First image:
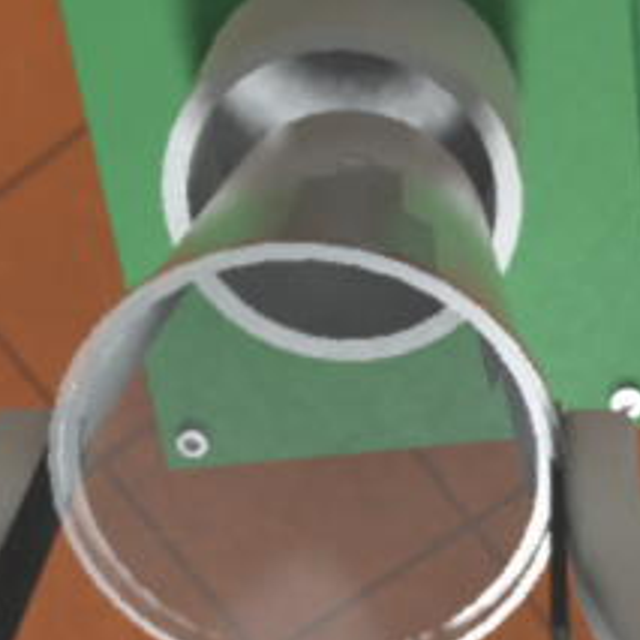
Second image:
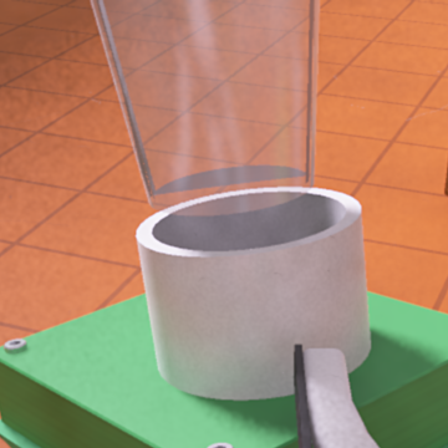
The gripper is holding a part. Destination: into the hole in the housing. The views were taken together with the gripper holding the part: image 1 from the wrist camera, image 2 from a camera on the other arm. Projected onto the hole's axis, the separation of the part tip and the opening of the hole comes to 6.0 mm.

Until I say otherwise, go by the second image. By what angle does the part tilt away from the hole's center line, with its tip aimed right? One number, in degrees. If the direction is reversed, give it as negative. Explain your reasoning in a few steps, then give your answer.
Tip at (231, 190)
30 mm back along its center line: (212, 40)
If it were straight, that would be at (213, 40)
The difference has a component of 0.5 px left
At about 5.14 px/mm, that's 0.5 / 5.14 = 0.1 mm
Its rear end leans asin(0.1 / 30) = 0° that way
Answer: 0

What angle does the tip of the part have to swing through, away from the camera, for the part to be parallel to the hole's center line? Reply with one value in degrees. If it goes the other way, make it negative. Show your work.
Tip at (231, 190)
30 mm back along its center line: (212, 40)
If it were straight, that would be at (213, 40)
The difference has a component of 0.0 px toward the camera
At about 0.64 px/mm, that's 0.0 / 0.64 = 0.0 mm
Its rear end leans asin(0.0 / 30) = 0° that way
Answer: 0

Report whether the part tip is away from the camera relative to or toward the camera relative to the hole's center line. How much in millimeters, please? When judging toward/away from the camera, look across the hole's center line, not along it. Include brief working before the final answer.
The second image: tip at (231, 190), hole at (248, 218)
The first image: tip at (352, 237), hole at (342, 201)
Let g be the gap along the axis, d the offset away from the second image's camera, and s the offset to the right in the second image
s ≈ -2.8 mm
In the second image it looks 6.1 mm out along the axis: 0.96 g + 0.28 d = 6.1
In the first image it looks 4.2 mm out along the axis: 0.39 g + 0.88 d - 0.27 s = 4.2
Solving: g = 6.0 mm, d = 1.3 mm
Answer: Away, 1.3 mm
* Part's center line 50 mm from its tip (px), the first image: (317, 428)
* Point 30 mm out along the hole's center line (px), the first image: (321, 299)
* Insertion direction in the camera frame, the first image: [0.00, -0.49, 0.87]
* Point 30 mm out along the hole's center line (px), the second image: (231, 71)
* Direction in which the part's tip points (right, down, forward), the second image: [0.12, 0.90, 0.41]
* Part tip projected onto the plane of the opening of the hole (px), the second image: (234, 218)
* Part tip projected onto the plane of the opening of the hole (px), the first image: (356, 219)

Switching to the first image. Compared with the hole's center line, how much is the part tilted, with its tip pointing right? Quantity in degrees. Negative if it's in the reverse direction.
0

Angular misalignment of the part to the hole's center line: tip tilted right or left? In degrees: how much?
0°
